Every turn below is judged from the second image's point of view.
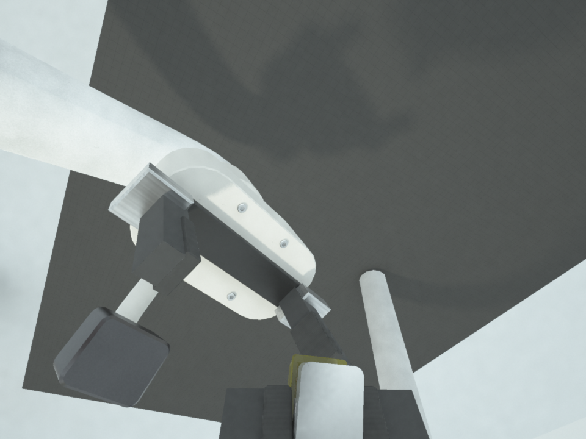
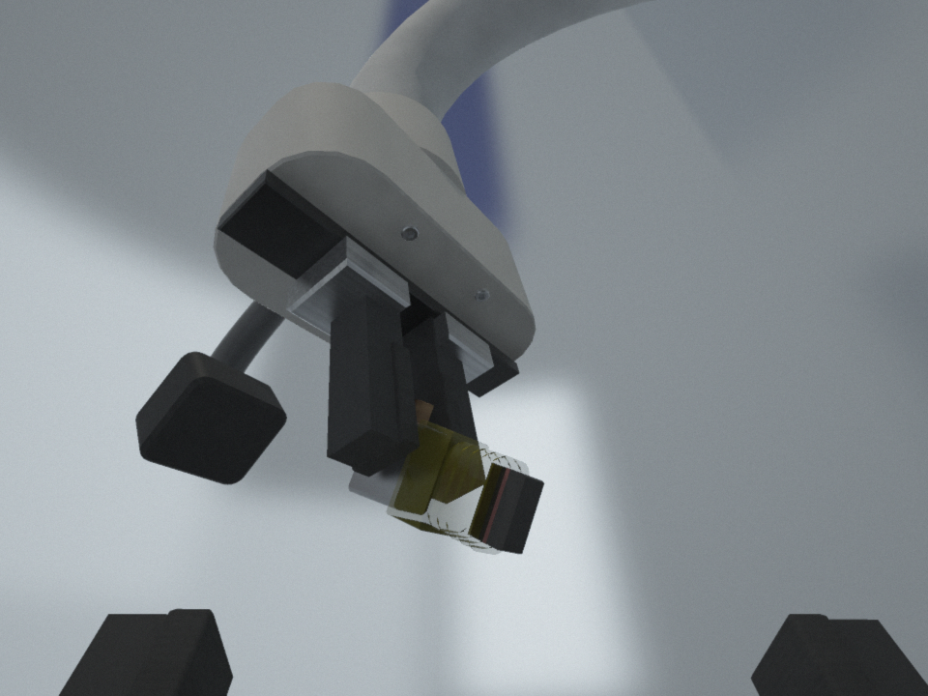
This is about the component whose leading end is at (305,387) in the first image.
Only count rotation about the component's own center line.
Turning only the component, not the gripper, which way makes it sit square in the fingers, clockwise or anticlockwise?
Clockwise
